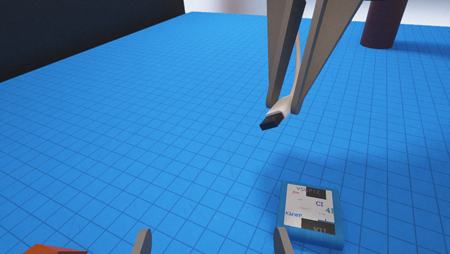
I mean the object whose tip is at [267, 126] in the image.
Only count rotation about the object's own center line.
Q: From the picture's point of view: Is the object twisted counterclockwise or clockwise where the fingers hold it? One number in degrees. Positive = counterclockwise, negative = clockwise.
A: 32
